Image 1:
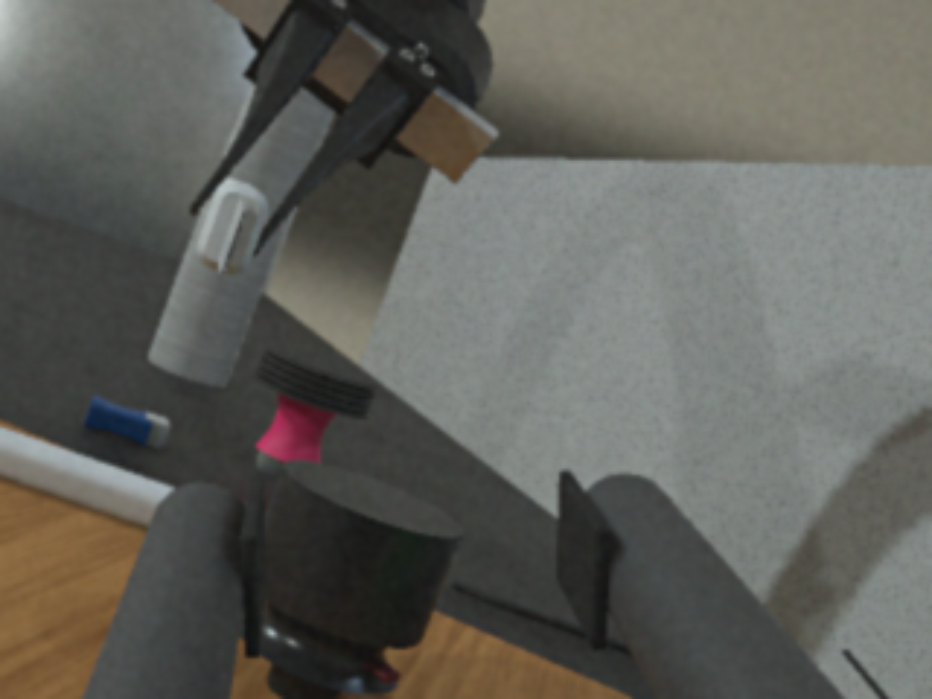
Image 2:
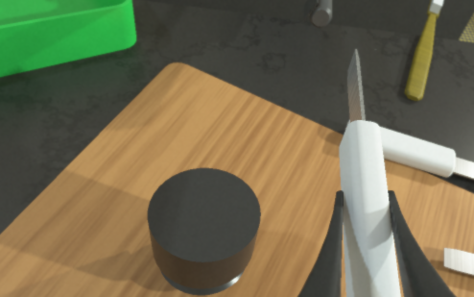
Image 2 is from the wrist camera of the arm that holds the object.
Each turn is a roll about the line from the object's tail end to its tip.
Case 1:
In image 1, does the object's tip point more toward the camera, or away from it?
Toward

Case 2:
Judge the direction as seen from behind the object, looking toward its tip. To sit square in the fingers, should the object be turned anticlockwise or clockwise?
Anticlockwise
